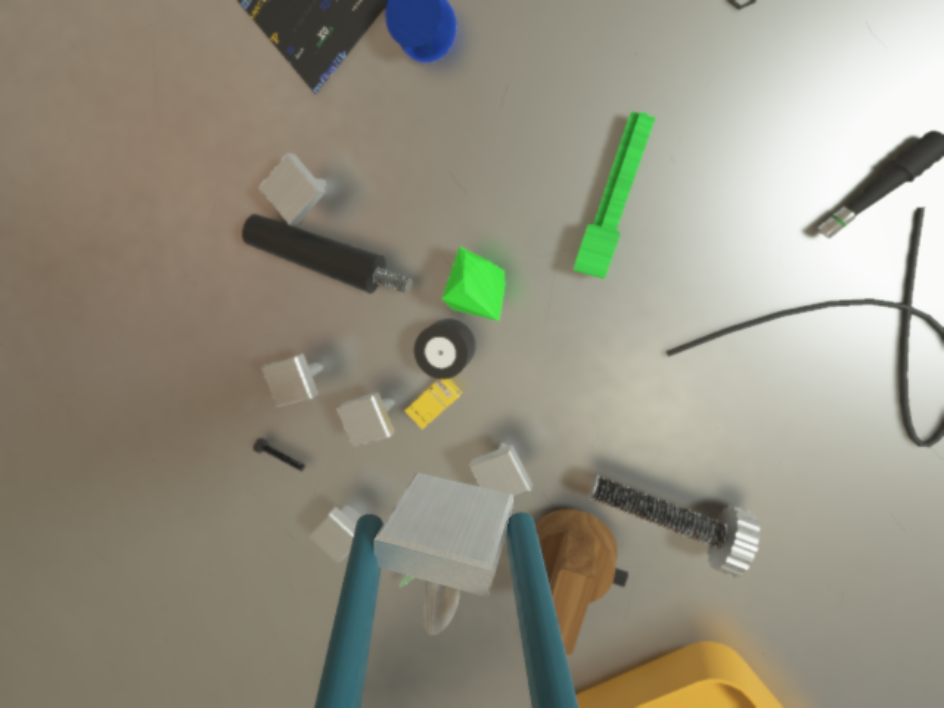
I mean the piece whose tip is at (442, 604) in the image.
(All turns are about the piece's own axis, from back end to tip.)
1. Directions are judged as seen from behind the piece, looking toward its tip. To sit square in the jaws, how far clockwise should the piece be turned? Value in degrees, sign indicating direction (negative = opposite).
-17
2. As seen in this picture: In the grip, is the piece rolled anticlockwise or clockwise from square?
Clockwise
